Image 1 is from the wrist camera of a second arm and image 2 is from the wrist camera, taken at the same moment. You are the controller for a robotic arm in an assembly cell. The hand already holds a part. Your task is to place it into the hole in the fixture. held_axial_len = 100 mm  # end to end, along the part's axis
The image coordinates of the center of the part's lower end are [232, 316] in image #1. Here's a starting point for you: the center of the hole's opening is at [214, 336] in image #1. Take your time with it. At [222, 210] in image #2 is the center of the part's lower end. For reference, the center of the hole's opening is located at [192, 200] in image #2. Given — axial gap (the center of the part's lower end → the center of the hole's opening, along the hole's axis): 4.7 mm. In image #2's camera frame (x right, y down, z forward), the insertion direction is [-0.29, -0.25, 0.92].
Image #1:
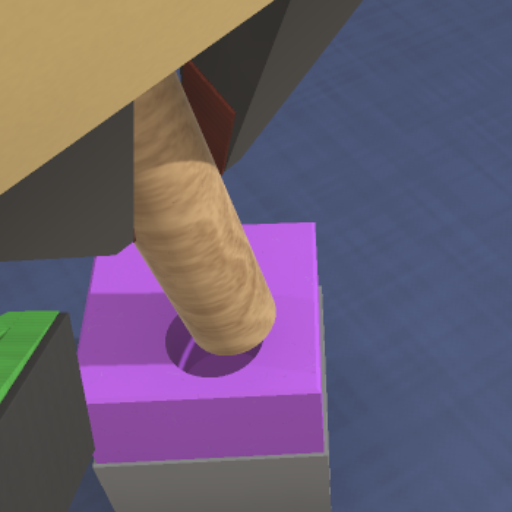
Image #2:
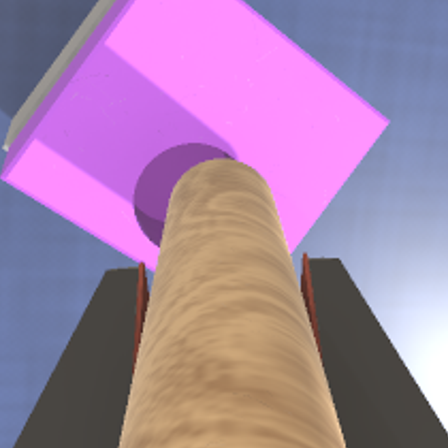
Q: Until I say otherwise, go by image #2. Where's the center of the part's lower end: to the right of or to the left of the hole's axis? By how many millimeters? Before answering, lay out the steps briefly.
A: Tip at [222, 210], hole at [192, 200]
Gap along the axis ≈ 4.7 mm
Pushed straight in, it lands at [217, 203]
Its miss has a component of 24.9 px right
Scale that way ≈ 4.85 px/mm
Offset = 24.9 / 4.85 = 5.1 mm
Answer: Right, 5.1 mm
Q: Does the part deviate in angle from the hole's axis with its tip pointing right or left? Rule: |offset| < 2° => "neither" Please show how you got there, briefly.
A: Tip at [222, 210]
50 mm back along its center line: [226, 311]
If it were straight, that would be at [292, 309]
The difference has a component of 64.6 px left
At about 7.04 px/mm, that's 64.6 / 7.04 = 9.2 mm
Its back end leans asin(9.2 / 50) = 11° that way, so its tip points right
Answer: Right
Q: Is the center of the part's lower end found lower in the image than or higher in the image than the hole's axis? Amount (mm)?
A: Lower, 1.2 mm
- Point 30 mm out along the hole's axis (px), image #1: [196, 254]
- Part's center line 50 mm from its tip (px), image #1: [163, 184]
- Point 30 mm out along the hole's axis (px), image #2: [221, 248]
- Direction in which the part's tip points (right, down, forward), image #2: [-0.11, -0.25, 0.96]
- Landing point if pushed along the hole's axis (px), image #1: [234, 328]
